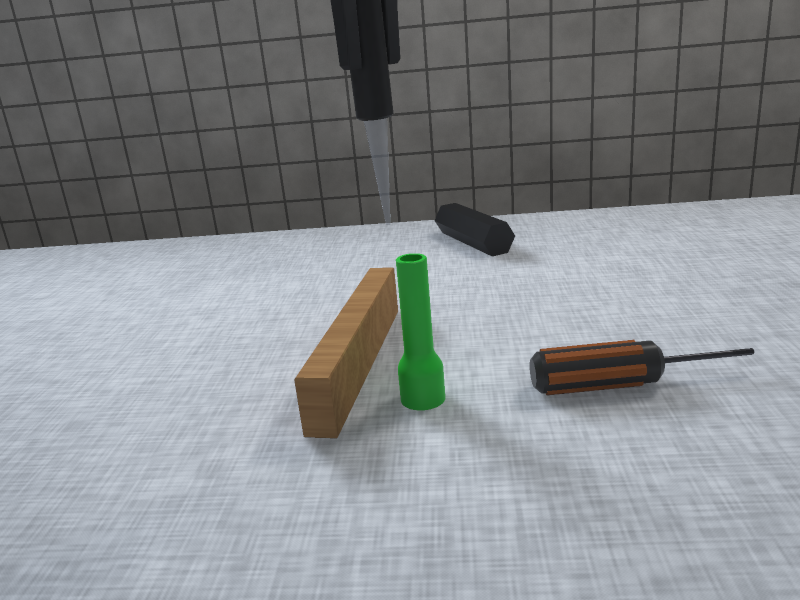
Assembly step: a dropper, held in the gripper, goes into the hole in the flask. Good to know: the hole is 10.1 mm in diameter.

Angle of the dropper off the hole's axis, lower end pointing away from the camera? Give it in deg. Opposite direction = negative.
1
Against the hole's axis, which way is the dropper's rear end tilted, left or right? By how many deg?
Left, 1°
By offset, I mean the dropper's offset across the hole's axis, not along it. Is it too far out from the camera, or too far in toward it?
Too far in toward the camera, 8.8 mm.
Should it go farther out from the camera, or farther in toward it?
Farther out from the camera, 8.8 mm.
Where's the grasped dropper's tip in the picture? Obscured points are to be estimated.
(388, 224)
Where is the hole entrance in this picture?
(411, 257)
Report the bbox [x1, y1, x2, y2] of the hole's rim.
[399, 254, 422, 261]
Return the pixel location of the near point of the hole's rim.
(411, 261)
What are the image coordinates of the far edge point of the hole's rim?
(410, 254)
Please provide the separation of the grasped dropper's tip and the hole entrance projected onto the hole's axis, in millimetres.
18.4 mm
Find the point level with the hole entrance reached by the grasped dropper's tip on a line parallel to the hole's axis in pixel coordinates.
(392, 266)
